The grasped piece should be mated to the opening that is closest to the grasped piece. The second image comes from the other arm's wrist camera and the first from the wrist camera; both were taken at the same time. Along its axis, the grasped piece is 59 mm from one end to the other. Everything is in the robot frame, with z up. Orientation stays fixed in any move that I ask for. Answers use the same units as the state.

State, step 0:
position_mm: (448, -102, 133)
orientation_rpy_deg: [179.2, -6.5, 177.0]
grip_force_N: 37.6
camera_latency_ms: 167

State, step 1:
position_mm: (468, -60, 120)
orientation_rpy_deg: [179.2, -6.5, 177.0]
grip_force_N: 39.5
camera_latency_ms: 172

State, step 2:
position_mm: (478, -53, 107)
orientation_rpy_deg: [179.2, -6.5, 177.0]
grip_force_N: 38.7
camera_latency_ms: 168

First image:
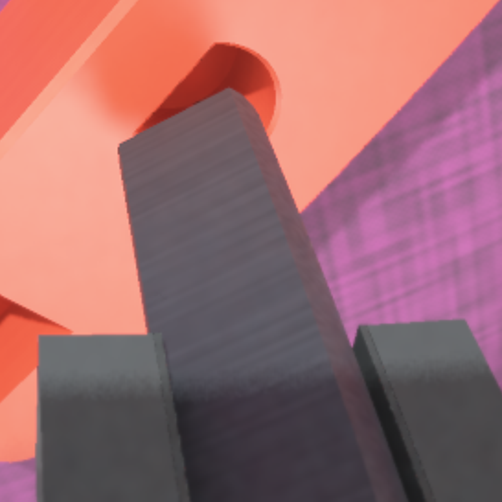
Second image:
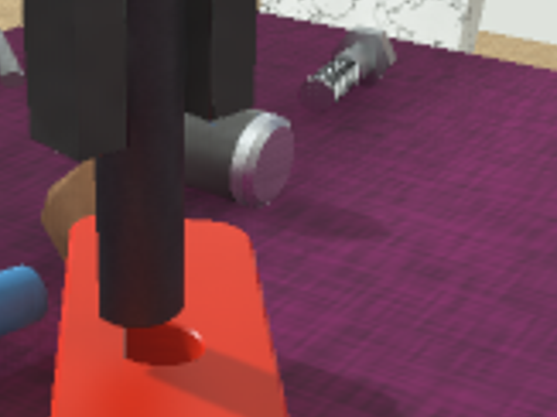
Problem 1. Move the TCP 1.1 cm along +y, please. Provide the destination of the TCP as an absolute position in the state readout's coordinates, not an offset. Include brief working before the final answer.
Now at (478, -53, 107)
Move by (0, 11, 0)
x: 478 + 0 = 478
y: -53 + 11 = -42
z: 107 + 0 = 107
Answer: (478, -42, 107)
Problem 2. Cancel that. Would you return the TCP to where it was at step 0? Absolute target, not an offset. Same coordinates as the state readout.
(448, -102, 133)
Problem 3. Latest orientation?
[179.2, -6.5, 177.0]
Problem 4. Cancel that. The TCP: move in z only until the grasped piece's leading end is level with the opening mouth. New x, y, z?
(478, -53, 100)
